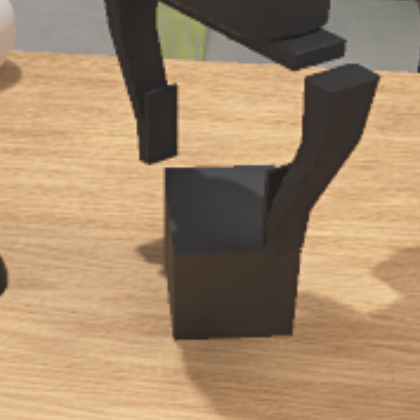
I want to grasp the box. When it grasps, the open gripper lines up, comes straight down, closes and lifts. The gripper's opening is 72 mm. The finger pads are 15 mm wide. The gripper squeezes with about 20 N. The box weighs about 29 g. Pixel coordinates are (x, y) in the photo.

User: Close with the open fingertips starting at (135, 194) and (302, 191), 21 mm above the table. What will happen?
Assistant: The fingers miss it, and close on air.
